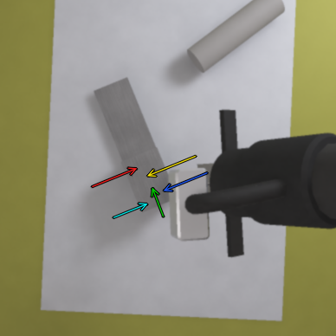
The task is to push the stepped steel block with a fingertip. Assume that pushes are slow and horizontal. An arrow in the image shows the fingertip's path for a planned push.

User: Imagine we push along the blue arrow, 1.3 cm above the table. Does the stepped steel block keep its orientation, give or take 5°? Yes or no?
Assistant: No

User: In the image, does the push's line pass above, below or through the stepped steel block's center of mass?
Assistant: Below it

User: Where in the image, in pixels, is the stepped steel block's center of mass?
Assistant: (143, 165)

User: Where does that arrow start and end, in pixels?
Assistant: From (207, 172) to (164, 190)
